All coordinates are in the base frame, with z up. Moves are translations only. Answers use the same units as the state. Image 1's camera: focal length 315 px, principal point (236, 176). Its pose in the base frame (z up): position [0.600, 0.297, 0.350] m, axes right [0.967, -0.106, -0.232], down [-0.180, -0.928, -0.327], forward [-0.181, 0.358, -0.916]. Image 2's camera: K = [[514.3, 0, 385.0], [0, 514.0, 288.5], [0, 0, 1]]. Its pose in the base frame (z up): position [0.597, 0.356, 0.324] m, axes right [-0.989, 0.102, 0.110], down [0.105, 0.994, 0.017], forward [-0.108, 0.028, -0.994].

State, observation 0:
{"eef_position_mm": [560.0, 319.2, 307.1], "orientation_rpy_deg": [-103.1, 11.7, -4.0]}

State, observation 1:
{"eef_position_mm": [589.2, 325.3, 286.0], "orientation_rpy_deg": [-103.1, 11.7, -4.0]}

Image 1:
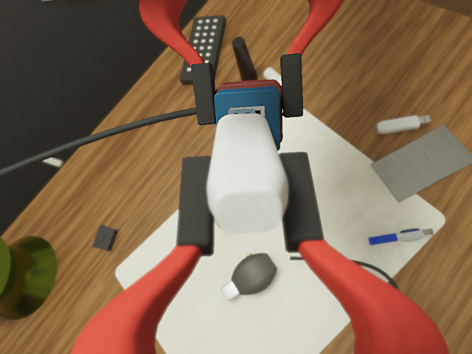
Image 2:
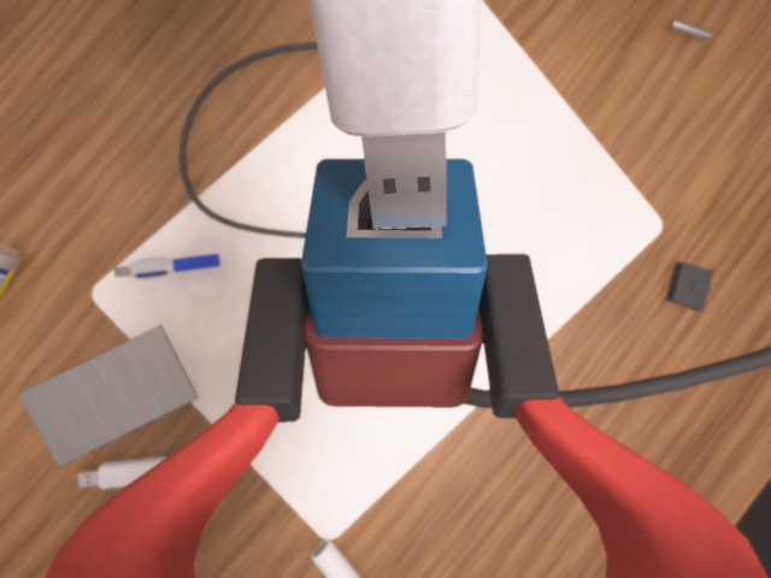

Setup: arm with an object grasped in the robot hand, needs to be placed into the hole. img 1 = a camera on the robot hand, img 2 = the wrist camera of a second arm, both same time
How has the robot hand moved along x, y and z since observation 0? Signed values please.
[29.2, 6.1, -21.1]
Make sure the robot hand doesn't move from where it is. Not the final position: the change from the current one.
[0.0, 0.0, 0.0]
